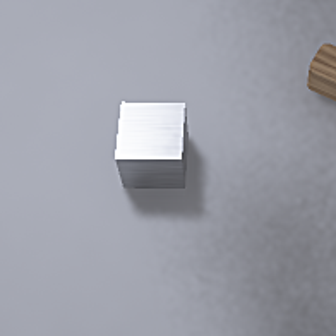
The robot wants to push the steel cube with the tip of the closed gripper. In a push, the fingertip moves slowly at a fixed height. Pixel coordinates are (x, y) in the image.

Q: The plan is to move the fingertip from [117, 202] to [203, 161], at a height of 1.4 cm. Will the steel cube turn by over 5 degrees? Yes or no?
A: Yes
